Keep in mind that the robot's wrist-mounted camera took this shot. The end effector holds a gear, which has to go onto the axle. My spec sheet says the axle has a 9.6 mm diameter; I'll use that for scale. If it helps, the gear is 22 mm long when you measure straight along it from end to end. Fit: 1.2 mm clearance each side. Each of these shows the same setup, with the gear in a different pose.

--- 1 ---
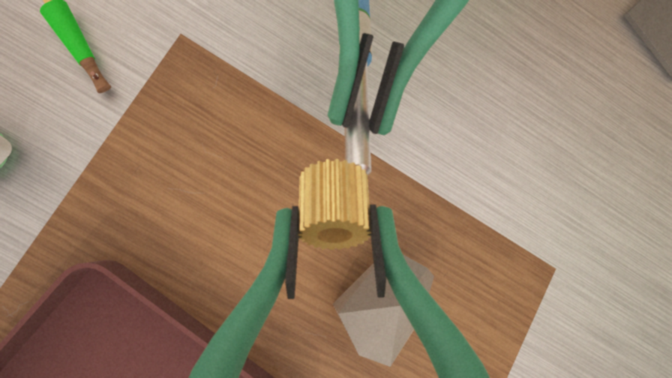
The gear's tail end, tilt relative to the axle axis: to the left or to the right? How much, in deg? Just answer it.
right, 2°
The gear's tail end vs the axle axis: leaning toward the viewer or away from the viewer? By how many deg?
toward, 1°
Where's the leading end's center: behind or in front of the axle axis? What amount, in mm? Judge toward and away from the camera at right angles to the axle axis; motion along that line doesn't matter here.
behind, 0.4 mm
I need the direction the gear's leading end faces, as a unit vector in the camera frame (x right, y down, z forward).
[-0.01, -0.87, 0.49]

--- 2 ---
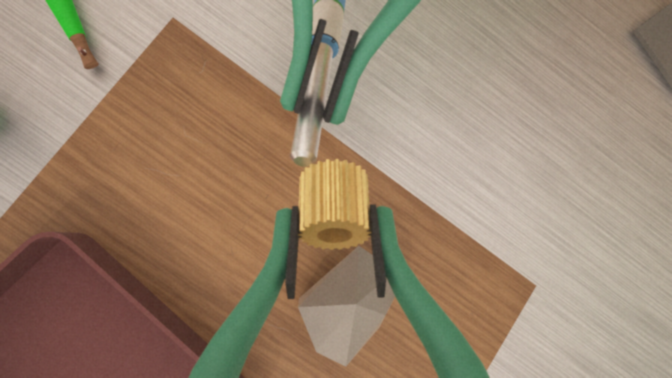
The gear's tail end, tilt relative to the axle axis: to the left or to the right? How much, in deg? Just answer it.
right, 7°
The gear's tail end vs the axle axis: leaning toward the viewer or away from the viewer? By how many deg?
toward, 1°
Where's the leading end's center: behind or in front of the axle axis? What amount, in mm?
behind, 3.8 mm
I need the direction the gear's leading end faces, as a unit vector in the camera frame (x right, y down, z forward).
[-0.01, -0.87, 0.49]

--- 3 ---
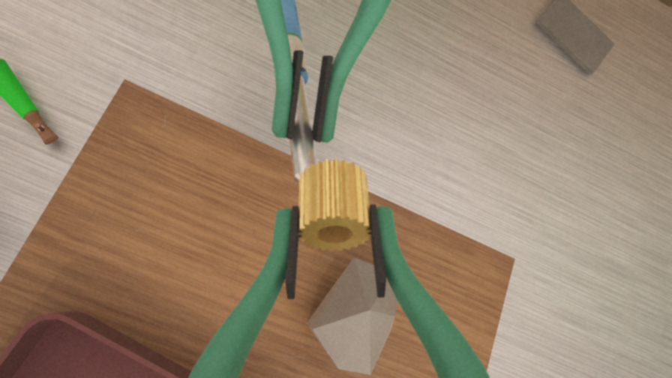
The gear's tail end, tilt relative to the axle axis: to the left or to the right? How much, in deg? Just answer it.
left, 7°
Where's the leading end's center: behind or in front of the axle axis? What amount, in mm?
in front, 5.3 mm
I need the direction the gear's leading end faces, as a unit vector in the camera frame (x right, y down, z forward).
[-0.02, -0.83, 0.55]

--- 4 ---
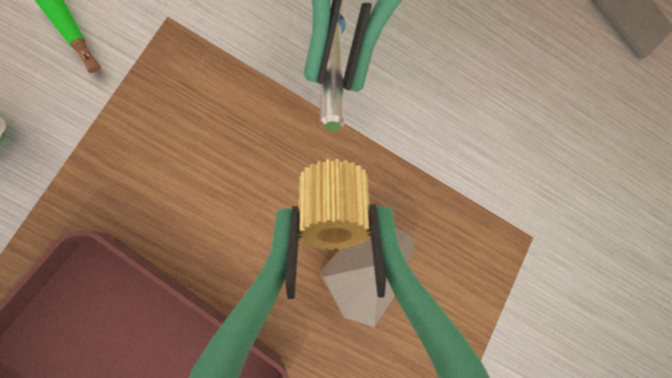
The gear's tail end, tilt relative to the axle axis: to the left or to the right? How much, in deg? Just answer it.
0°
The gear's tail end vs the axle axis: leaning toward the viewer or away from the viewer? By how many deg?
0°
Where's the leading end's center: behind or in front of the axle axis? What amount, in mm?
0.0 mm
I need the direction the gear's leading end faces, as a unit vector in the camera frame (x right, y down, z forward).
[-0.01, -0.87, 0.49]
